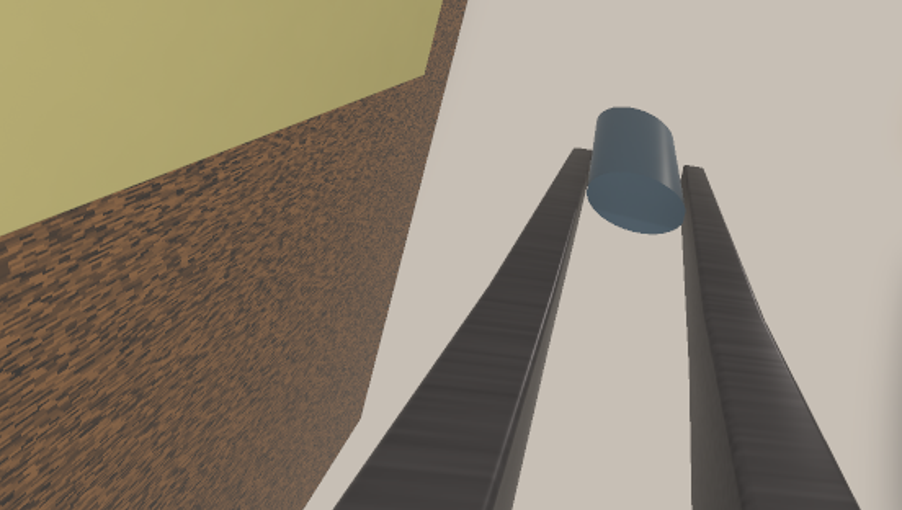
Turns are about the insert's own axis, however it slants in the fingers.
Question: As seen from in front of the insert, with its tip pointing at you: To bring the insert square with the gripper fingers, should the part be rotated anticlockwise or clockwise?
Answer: Clockwise
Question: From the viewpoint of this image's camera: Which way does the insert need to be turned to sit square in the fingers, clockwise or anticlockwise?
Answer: Anticlockwise
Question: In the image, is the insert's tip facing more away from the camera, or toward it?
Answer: Away
